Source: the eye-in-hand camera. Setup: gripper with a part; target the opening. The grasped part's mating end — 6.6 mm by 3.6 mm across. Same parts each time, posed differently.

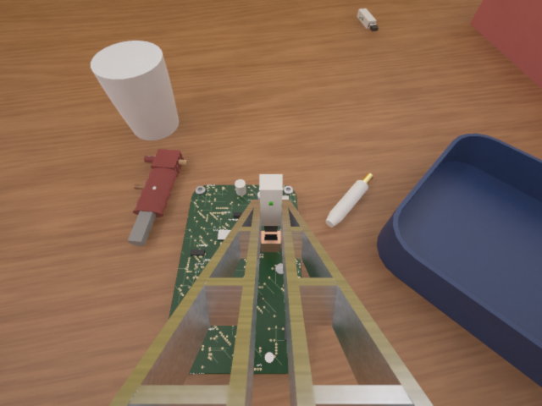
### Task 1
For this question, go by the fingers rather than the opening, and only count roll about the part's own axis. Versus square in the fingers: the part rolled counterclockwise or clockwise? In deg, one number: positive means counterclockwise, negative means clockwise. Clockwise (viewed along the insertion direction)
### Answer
0
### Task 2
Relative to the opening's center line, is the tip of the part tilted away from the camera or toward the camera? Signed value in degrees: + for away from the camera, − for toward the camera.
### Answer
0
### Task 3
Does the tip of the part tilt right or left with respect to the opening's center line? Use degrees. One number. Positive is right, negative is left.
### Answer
0
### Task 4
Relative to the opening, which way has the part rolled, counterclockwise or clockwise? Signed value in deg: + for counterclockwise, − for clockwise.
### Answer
0
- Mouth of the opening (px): [271, 237]
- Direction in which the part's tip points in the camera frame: [0.00, 0.54, 0.84]

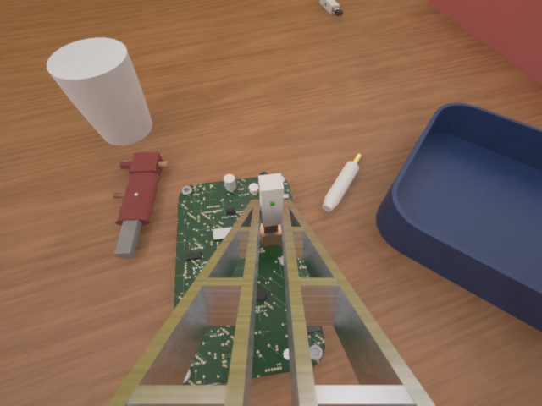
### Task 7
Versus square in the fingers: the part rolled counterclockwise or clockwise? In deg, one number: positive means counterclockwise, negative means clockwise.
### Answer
8
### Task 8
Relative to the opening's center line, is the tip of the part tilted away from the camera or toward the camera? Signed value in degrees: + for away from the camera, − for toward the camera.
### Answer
0
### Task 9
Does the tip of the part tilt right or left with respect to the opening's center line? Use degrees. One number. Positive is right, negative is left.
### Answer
0
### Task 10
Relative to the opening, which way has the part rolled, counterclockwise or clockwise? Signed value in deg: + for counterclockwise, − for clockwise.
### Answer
0
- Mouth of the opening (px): [270, 229]
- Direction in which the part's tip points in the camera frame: [0.00, 0.54, 0.84]

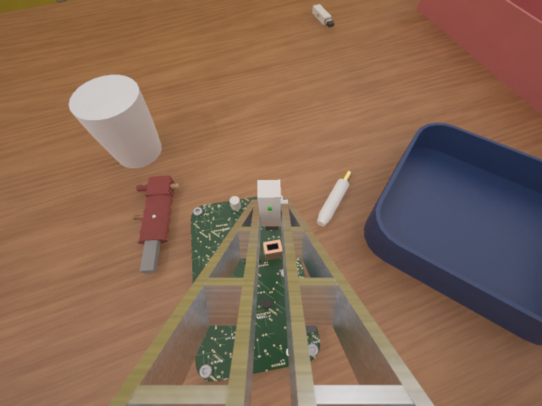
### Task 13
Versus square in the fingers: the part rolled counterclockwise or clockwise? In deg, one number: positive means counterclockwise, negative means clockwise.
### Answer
0
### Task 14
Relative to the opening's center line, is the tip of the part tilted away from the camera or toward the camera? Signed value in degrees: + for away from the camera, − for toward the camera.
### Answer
3
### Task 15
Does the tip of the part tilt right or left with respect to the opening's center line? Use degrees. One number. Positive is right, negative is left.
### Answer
1
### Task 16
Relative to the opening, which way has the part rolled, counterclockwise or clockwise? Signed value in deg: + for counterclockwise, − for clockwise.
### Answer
-10
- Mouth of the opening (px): [272, 246]
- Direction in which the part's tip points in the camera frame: [0.03, 0.45, 0.89]

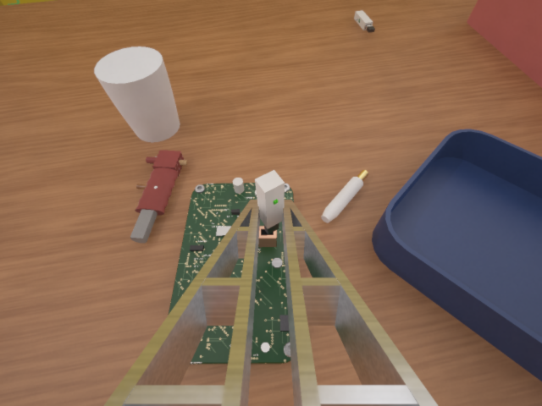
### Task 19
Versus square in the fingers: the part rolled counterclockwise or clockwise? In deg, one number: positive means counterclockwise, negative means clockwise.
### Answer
31
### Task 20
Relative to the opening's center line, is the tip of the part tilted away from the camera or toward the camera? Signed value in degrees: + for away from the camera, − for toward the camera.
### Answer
0
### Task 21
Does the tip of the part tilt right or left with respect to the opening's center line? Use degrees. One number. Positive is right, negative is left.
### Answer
0
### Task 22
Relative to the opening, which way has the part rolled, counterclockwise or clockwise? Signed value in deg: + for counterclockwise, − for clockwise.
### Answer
31
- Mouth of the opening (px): [267, 232]
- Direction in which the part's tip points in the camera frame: [0.02, 0.55, 0.83]

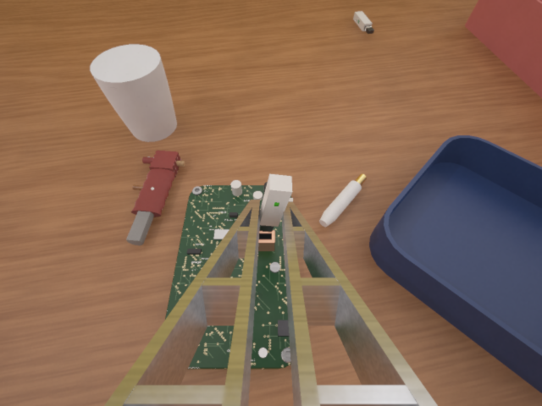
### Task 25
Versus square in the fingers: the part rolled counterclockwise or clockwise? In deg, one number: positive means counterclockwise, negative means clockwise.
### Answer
0
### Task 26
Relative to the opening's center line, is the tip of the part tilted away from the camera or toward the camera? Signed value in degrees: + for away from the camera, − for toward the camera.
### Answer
1
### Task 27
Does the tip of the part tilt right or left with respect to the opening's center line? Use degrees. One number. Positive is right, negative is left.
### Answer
-10
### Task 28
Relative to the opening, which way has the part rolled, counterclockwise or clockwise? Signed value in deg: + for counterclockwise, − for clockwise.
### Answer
0
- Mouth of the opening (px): [265, 236]
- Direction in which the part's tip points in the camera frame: [-0.17, 0.53, 0.83]
